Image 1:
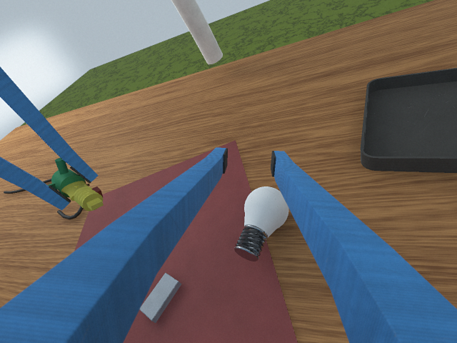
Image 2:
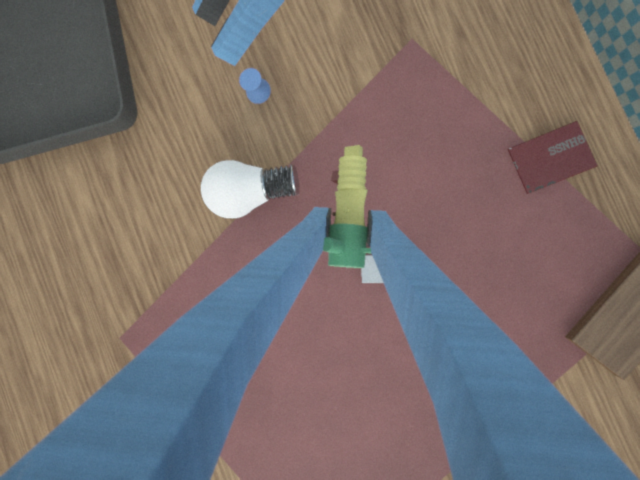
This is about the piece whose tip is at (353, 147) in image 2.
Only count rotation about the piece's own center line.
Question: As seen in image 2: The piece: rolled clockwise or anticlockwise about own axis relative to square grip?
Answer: anticlockwise

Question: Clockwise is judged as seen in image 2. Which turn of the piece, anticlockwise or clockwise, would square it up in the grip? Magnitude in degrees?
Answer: 27.0 deg clockwise

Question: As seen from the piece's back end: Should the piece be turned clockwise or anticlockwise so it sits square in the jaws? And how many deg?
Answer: 27.0 deg clockwise

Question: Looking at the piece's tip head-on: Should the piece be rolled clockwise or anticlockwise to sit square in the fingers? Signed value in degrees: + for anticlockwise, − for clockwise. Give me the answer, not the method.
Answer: +27.0
